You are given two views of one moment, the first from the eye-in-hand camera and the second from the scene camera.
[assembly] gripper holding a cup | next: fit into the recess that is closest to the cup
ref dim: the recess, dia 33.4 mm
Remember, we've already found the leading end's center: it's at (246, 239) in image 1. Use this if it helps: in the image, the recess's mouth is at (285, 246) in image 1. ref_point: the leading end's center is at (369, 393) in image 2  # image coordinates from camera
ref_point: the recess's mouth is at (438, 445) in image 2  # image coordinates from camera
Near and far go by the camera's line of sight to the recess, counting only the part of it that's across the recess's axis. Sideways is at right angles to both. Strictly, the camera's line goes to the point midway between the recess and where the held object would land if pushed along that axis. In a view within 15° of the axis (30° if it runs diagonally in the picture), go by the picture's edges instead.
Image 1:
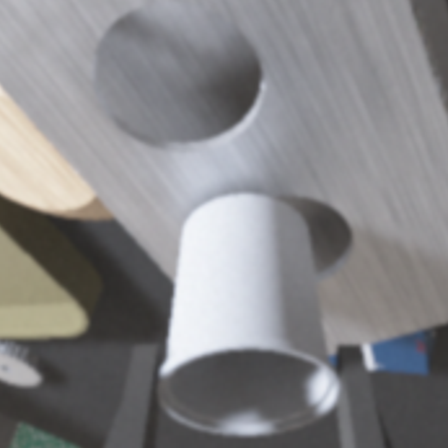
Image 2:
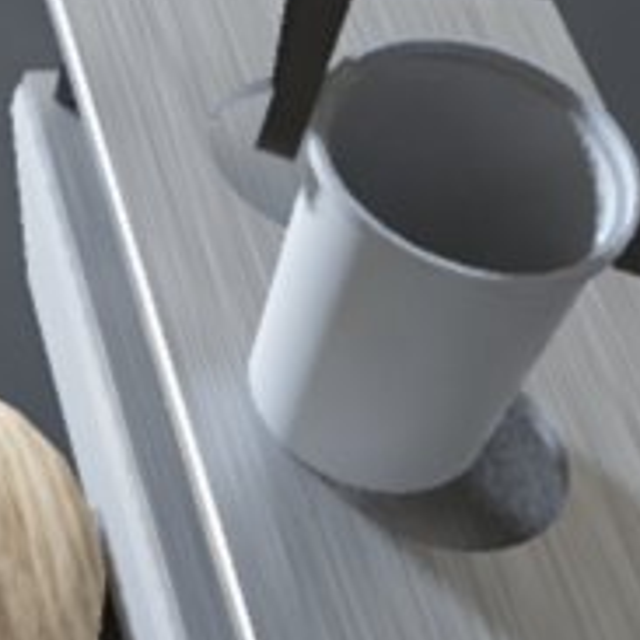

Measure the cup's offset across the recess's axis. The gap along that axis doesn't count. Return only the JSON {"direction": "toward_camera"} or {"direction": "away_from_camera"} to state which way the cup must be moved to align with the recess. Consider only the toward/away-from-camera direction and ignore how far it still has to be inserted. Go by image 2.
{"direction": "toward_camera"}

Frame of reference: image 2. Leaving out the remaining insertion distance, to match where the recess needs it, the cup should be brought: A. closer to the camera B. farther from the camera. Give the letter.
A

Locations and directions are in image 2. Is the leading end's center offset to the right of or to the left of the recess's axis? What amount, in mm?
left, 10.2 mm

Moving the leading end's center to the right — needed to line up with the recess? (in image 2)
yes

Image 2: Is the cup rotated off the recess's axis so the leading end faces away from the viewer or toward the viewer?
away

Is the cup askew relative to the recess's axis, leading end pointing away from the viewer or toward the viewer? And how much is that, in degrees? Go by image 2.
away, 3°

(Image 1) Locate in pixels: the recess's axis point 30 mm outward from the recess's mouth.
(290, 344)

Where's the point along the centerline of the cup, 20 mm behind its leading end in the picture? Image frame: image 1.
(247, 306)

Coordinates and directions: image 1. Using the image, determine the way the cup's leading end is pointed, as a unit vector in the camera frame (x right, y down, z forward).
[-0.01, -0.84, 0.54]

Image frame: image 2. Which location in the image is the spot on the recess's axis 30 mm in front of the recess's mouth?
(517, 274)

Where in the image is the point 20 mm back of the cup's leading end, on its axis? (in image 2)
(417, 287)

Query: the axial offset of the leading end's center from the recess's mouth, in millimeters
1.0 mm

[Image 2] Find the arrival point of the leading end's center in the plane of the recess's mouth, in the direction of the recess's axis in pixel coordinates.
(367, 399)

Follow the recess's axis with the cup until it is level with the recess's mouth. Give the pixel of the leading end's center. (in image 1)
(246, 236)
